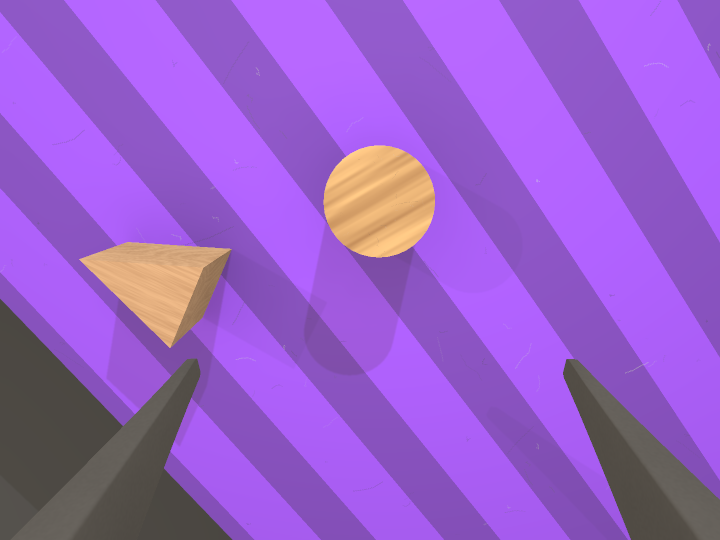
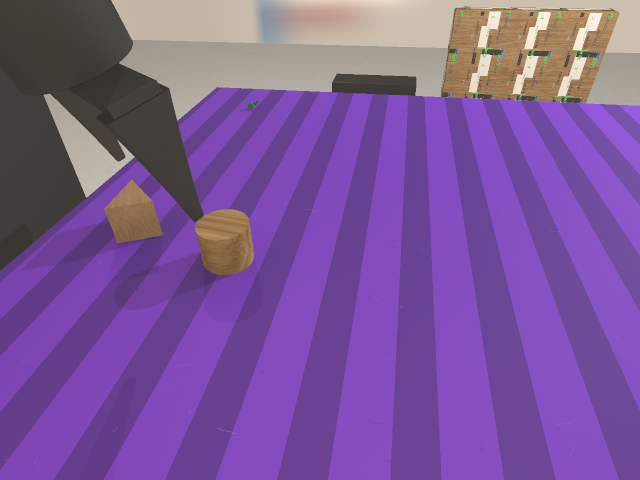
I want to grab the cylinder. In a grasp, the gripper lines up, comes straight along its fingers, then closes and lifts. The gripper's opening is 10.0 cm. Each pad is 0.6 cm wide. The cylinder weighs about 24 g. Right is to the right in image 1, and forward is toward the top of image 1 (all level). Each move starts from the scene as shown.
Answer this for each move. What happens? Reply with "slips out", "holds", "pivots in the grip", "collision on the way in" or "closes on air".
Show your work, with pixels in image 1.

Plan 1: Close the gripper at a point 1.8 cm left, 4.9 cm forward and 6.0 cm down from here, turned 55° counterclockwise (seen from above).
Open fingertips: [263, 280] and [408, 53]
Their height above the table: 2.2 cm
Way in: clear.
The fingers overlap it by 1.2 cm from their tips.
They meet a corner or a slope.
That's too steep for friction to hold.
Answer: slips out

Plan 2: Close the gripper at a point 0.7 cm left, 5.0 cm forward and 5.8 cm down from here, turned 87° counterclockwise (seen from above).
Open fingertips: [357, 300] and [365, 23]
Their height above the table: 2.3 cm
Way in: clear.
The fingers overlap it by 1.1 cm from their tips.
Width at the pads: 3.9 cm
Once gripped, the pads press on it head-on.
Weight: about 24 g
Center of mass: [378, 198]
The pads can hold that.
Answer: holds

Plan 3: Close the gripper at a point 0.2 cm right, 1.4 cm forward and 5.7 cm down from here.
Open fingertips: [255, 267] and [514, 265]
Their height above the table: 2.5 cm
Way in: clear.
Between the pads: nothing. They close 0.2 cm to the side of it.
Answer: closes on air
